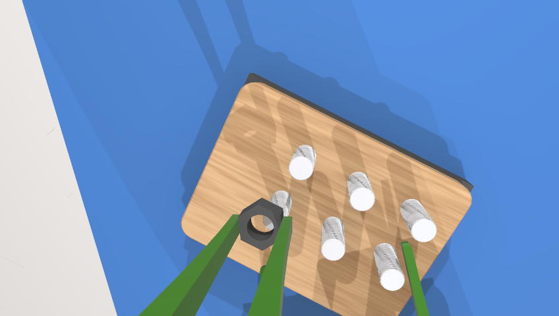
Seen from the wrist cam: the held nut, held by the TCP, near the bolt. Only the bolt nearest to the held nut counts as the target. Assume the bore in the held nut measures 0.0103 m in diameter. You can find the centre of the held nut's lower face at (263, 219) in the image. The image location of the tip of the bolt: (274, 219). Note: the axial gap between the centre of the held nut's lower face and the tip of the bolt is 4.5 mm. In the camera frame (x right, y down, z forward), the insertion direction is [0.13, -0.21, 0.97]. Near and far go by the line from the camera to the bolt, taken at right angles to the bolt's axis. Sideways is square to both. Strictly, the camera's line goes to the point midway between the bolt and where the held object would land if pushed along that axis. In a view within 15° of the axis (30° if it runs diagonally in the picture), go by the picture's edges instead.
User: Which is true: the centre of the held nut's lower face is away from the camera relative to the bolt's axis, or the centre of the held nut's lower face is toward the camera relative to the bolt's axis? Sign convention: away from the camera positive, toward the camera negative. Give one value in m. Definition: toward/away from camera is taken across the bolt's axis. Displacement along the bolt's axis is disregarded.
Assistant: -0.0002
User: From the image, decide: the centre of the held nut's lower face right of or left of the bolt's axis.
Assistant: Left
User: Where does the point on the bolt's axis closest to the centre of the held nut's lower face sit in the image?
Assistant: (272, 224)
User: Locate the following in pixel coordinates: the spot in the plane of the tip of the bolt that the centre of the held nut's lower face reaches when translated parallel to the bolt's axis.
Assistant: (265, 215)
